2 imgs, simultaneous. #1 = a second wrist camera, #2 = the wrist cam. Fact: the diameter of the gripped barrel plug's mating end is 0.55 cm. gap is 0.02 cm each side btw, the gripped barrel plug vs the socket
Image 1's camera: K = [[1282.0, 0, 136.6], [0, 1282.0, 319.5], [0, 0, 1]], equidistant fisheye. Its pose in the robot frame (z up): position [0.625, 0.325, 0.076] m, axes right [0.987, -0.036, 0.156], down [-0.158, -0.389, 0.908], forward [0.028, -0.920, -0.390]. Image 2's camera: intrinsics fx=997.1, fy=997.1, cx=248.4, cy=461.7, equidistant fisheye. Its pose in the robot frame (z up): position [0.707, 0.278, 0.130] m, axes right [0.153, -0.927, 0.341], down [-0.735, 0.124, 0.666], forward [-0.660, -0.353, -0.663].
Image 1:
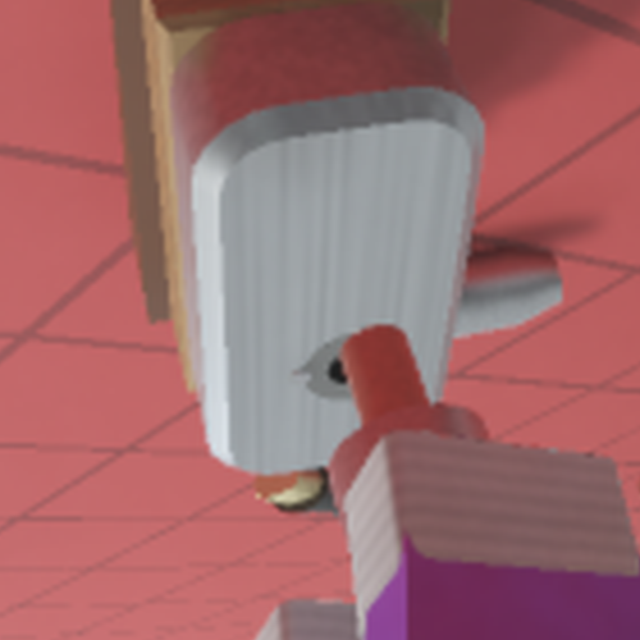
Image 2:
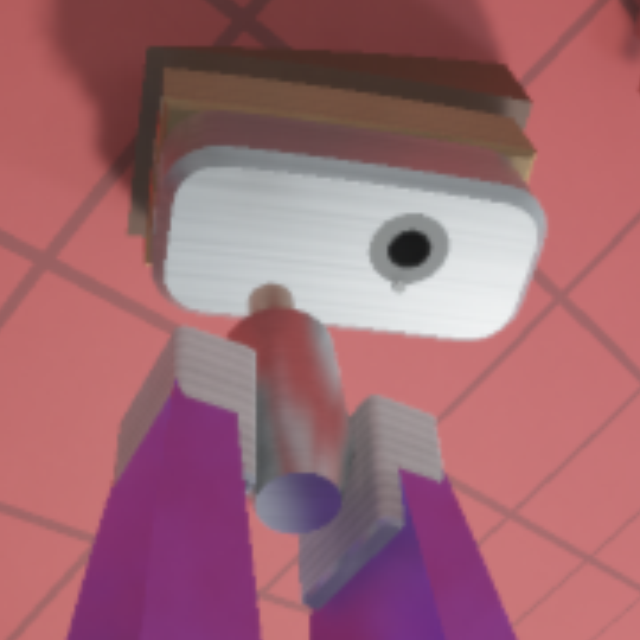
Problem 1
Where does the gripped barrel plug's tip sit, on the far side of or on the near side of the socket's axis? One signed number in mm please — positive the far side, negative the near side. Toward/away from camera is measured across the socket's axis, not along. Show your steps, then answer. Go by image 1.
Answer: Image 1: tip at (371, 339), socket at (357, 365)
Image 2: tip at (270, 299), socket at (409, 249)
Let g be the gap along the axis, d the offset away from image 1's camera, and s the offset to the right in image 1
s ≈ 1.9 mm
In image 1 it looks -1.6 mm out along the axis: 0.82 g + 0.58 d - 0.01 s = -1.6
In image 2 it looks -17.3 mm across the axis (right is positive): 0.95 d + 0.3 s = -17.3
Solving: g = 11.4 mm, d = -18.8 mm
Answer: -18.8
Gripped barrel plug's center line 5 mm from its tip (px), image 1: (387, 389)
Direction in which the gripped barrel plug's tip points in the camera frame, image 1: [-0.14, -0.76, 0.64]
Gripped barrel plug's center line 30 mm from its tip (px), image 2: (294, 474)
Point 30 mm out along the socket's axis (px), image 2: (462, 394)
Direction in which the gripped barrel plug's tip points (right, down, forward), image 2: [-0.06, -0.67, 0.74]
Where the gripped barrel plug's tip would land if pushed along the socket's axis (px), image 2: (263, 250)
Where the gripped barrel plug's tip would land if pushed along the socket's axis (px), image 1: (337, 236)
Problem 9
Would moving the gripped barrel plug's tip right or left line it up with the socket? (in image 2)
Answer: Right
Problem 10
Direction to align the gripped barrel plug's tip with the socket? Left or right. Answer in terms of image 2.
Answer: Right
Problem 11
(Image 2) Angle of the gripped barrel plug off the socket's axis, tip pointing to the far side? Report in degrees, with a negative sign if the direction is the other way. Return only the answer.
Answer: 0
